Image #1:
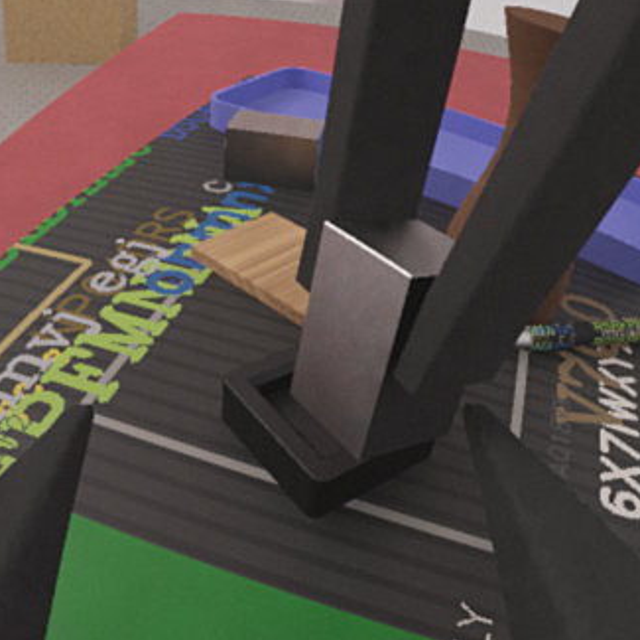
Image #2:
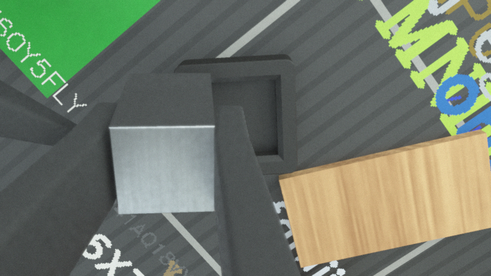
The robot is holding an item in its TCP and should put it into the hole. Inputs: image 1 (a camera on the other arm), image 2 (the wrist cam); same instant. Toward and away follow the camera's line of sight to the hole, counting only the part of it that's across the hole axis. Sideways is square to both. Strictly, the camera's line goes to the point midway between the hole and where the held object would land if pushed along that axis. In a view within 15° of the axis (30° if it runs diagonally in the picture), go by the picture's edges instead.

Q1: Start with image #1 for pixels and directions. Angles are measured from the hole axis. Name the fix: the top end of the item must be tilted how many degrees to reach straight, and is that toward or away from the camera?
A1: 11 degrees toward the camera
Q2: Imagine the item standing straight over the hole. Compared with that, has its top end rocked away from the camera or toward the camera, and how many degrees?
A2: Away from the camera, 11 degrees.
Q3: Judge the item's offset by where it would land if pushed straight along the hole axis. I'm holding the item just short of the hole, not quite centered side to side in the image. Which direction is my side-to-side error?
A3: Rightward.
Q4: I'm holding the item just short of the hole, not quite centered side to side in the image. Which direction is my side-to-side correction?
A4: Leftward.
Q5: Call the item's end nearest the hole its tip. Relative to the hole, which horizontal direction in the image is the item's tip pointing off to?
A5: Left
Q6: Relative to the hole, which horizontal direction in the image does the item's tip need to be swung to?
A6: Right
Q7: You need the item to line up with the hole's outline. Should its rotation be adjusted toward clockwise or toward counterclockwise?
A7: It should be adjusted toward counterclockwise.
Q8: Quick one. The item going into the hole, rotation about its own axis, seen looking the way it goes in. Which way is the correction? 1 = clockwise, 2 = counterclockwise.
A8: 2
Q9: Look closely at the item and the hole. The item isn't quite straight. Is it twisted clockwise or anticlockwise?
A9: clockwise
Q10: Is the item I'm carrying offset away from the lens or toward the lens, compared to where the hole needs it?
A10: It's offset toward the lens.
